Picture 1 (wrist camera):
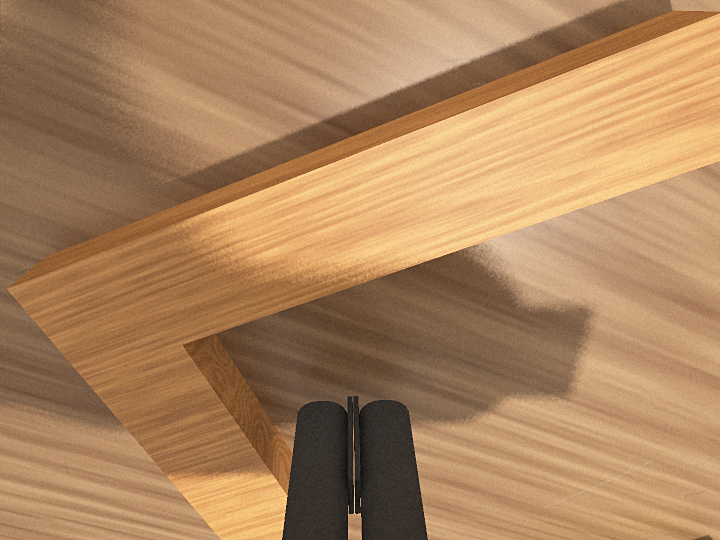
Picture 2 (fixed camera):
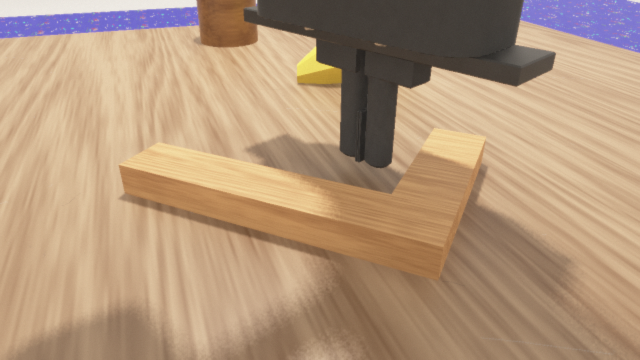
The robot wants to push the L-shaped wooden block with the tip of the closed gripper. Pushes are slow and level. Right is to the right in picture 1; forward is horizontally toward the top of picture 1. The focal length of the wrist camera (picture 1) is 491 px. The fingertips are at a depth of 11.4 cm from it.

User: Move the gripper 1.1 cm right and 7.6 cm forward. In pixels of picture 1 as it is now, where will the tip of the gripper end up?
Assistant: (422, 57)

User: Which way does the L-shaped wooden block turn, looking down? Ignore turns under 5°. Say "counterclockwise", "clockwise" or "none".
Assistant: counterclockwise
